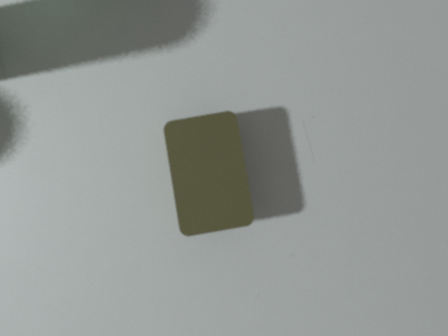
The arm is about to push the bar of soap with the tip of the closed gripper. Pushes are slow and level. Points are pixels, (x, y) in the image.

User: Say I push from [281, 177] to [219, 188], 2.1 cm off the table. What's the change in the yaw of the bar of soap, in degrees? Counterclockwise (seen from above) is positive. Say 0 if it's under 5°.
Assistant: -19
